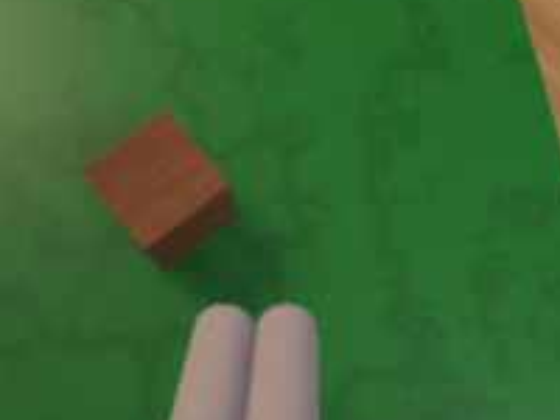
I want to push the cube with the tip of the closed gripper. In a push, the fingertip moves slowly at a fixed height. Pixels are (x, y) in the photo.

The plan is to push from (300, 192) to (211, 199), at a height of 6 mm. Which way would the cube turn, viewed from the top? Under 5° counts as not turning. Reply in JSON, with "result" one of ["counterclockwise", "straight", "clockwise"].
{"result": "clockwise"}
